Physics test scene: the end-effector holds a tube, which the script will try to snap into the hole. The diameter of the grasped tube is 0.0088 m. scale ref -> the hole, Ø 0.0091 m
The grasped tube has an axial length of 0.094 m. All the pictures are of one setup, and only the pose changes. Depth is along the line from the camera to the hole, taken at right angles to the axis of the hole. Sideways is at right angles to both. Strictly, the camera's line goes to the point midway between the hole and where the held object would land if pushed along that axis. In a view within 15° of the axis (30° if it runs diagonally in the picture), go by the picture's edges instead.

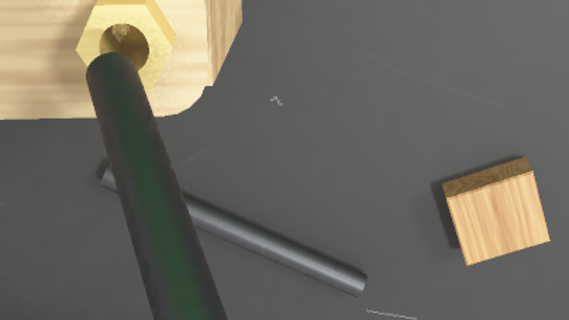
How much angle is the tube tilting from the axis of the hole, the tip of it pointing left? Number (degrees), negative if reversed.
+20.3

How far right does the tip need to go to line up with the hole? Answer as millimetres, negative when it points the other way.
+0.1

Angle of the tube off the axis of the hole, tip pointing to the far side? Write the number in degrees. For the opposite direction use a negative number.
-7.9
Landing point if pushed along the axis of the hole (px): (120, 56)
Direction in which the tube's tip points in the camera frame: [-0.30, -0.72, 0.63]

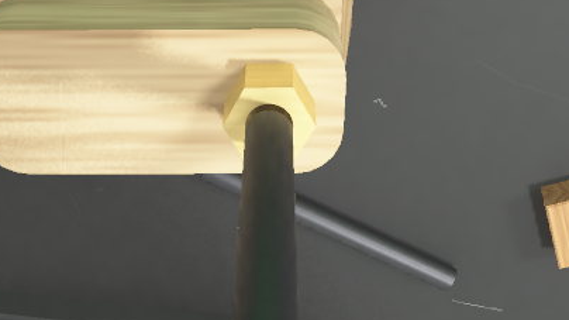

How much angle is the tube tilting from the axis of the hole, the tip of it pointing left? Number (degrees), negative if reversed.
0.0

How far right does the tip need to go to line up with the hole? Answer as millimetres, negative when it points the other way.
0.0

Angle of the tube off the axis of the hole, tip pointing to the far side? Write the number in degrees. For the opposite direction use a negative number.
0.0
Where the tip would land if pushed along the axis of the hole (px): (269, 126)
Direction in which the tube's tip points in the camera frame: [0.01, -0.64, 0.77]

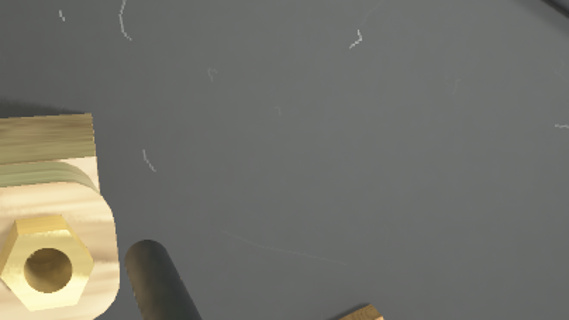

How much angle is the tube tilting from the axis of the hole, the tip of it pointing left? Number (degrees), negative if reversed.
-3.7

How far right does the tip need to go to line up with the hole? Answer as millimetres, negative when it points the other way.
-17.8

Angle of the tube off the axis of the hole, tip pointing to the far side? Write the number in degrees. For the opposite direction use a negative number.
+1.4
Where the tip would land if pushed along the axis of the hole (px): (146, 260)
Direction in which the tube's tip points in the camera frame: [-0.27, -0.37, 0.89]

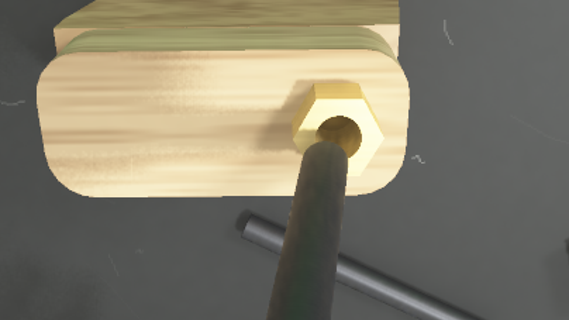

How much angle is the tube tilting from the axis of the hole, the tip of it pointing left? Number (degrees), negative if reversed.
-7.8

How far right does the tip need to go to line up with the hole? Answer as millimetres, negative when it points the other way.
+3.3

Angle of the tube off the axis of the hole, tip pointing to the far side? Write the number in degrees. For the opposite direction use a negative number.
-2.9
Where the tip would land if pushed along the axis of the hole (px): (323, 153)
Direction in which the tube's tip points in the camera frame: [0.13, -0.58, 0.81]

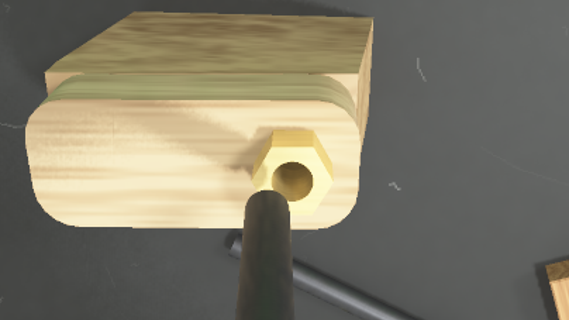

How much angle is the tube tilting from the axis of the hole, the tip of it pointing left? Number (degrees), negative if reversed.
+1.9

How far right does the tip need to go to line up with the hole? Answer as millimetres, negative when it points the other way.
+4.7

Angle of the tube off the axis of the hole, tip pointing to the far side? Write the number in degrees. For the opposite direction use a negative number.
+2.8
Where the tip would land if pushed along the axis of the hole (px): (270, 179)
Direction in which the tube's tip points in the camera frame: [0.00, -0.48, 0.88]

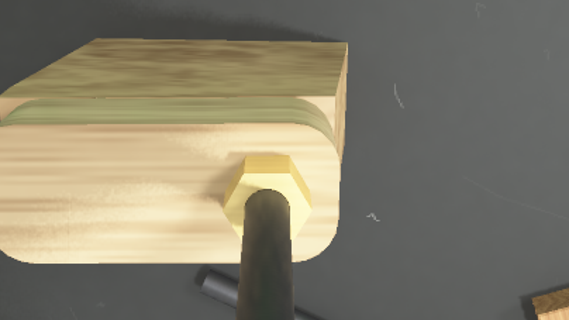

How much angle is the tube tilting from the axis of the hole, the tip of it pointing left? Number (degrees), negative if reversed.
0.0

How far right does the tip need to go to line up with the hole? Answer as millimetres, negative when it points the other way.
0.0

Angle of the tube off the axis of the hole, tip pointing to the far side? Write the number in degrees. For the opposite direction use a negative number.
0.0
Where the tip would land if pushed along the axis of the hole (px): (267, 210)
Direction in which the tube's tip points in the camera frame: [0.00, -0.48, 0.88]

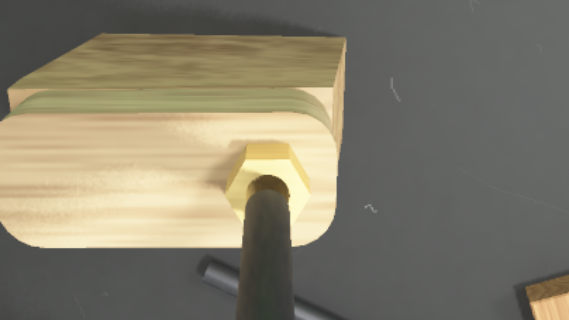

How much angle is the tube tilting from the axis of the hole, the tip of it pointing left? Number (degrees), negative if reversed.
0.0

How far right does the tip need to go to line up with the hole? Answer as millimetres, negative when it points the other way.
0.0

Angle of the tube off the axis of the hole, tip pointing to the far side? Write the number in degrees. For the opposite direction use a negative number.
0.0
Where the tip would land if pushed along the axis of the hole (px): (267, 196)
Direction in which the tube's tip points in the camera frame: [0.00, -0.48, 0.88]

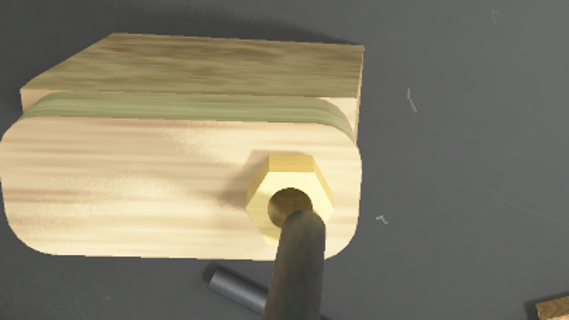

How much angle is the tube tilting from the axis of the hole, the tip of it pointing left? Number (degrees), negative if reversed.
-4.5

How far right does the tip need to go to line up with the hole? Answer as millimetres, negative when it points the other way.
-2.4

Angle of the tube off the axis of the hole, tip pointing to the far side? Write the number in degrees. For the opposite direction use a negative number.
+3.1
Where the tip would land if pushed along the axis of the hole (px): (303, 226)
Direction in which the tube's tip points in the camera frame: [0.08, -0.44, 0.90]
